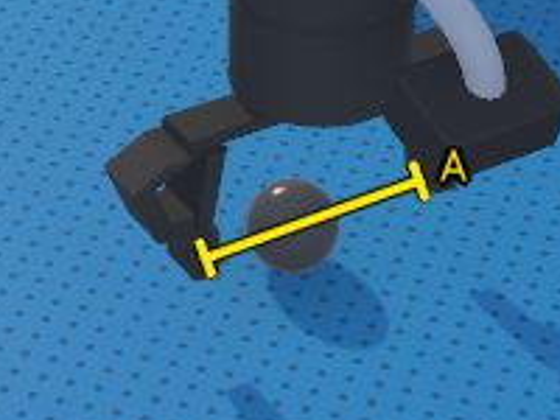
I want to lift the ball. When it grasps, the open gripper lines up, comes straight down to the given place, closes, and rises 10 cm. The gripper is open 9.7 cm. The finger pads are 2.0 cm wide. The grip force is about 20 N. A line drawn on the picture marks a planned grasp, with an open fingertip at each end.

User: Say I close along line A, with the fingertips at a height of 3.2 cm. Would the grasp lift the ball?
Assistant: No
